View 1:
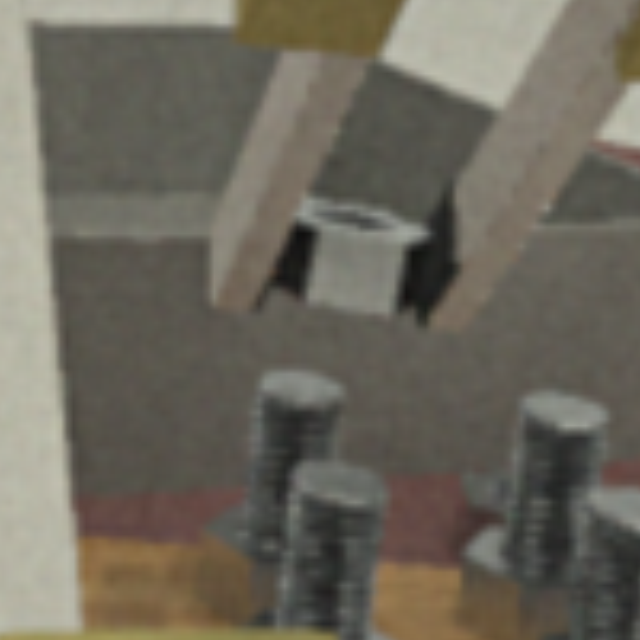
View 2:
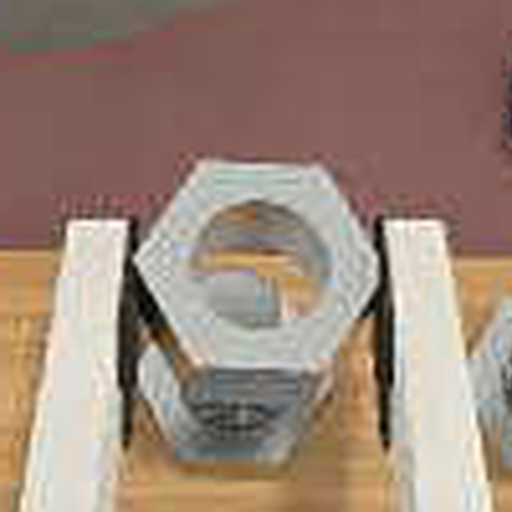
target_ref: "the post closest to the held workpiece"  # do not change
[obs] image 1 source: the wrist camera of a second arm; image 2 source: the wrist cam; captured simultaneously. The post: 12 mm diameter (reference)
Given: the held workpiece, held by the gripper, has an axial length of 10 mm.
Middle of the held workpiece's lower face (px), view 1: (335, 293)
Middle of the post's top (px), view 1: (301, 385)
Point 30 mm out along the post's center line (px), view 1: (325, 171)
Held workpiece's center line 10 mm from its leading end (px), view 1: (349, 220)
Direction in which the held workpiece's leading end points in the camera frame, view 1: [-0.17, 0.98, 0.09]
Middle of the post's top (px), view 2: (227, 320)
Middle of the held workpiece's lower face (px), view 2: (251, 305)
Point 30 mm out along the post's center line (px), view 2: (217, 220)
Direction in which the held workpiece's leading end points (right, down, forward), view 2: [-0.08, 0.38, 0.92]
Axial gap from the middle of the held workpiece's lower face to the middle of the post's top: 14.2 mm
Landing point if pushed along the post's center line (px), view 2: (253, 347)
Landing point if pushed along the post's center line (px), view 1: (323, 394)
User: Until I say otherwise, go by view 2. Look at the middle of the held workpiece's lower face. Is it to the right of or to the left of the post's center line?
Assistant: Right
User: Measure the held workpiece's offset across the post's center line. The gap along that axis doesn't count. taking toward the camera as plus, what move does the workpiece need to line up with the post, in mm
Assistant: -3.0 mm
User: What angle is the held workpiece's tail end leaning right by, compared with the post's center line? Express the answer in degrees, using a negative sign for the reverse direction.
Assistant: 5.5
